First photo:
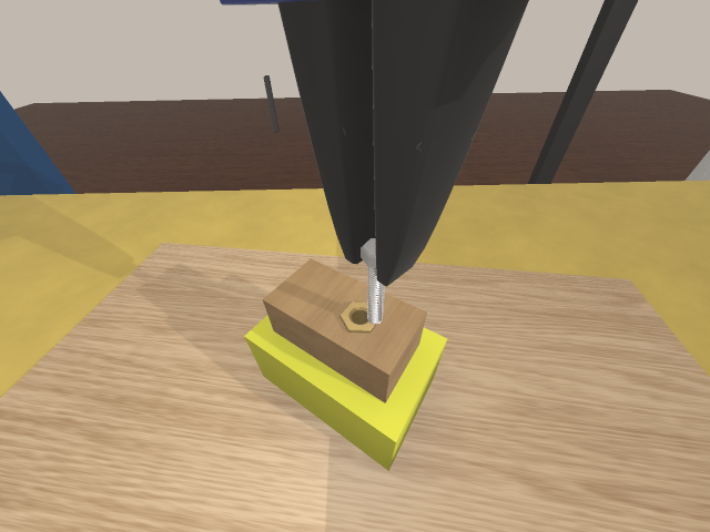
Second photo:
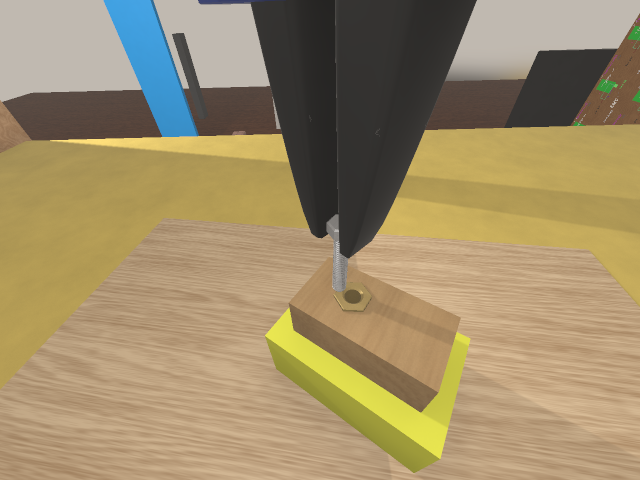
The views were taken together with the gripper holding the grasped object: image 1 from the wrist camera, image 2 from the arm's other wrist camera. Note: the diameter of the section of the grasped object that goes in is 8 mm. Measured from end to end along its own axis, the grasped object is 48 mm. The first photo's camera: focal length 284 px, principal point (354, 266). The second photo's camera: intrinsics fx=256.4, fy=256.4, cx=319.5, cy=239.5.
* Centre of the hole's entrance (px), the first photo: (360, 315)
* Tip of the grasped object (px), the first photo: (375, 318)
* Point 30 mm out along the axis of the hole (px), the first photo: (359, 275)
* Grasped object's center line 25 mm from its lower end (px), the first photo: (376, 285)
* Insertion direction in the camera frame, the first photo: [0.02, 0.74, 0.67]
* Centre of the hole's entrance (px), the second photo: (352, 295)
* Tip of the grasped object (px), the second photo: (339, 286)
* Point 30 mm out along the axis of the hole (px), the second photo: (356, 259)
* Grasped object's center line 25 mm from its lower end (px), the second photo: (340, 256)
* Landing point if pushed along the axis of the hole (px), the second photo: (339, 289)
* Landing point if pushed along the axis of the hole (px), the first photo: (374, 321)
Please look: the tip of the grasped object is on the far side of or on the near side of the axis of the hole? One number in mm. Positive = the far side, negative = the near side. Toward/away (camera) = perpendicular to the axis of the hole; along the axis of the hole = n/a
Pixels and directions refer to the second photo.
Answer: +3
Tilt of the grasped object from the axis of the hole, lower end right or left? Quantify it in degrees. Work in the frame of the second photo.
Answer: 0°
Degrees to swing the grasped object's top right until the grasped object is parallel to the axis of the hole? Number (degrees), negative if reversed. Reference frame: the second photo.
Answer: 0
